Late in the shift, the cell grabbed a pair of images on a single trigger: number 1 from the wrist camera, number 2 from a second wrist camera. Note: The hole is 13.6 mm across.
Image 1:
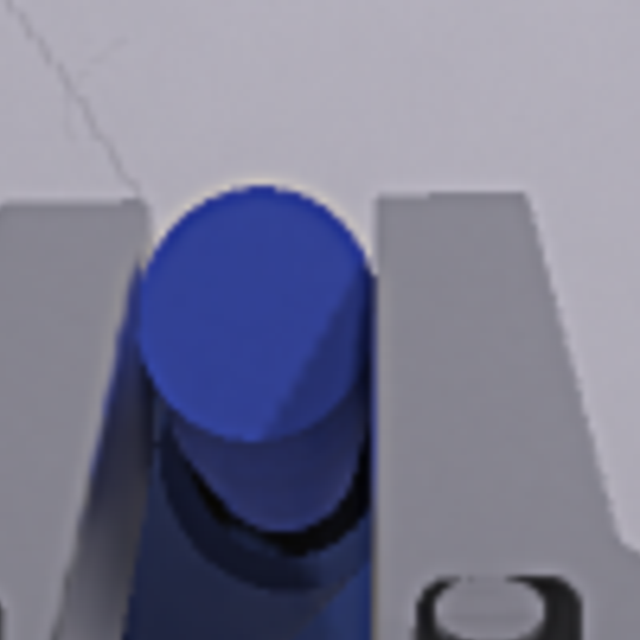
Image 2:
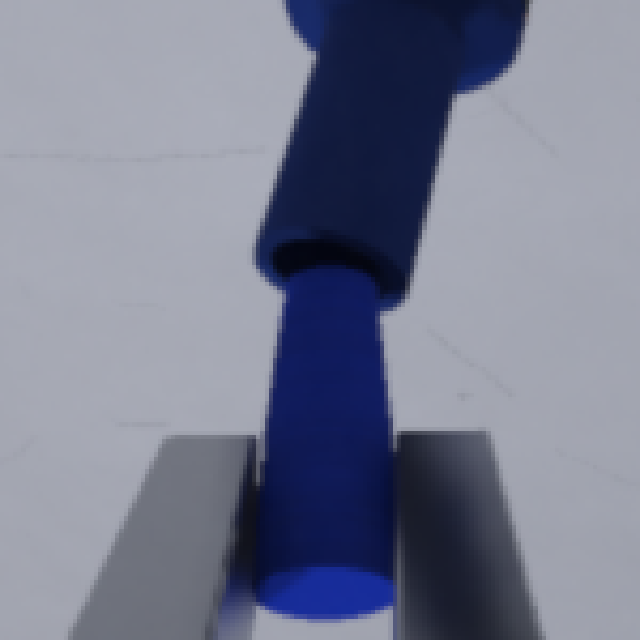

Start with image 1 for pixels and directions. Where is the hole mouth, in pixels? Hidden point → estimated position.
(286, 445)
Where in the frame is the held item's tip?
(282, 448)
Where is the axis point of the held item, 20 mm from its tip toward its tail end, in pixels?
(267, 363)
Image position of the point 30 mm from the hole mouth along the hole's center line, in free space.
(382, 314)
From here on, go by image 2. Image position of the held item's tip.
(330, 289)
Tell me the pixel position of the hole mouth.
(330, 273)
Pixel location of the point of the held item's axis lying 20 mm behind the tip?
(327, 476)
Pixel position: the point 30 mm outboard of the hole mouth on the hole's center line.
(252, 552)
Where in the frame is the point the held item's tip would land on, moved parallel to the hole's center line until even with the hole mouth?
(336, 270)
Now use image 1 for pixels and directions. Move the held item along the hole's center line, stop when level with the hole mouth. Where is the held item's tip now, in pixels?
(276, 457)
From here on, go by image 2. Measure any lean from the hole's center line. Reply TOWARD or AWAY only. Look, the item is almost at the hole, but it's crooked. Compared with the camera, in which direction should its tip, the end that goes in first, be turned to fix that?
TOWARD
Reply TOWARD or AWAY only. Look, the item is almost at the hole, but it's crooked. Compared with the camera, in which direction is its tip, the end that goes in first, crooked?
AWAY
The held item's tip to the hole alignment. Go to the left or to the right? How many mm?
0.5 mm left
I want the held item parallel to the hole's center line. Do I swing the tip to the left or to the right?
right
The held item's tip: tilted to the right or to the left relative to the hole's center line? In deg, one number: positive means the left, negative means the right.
13
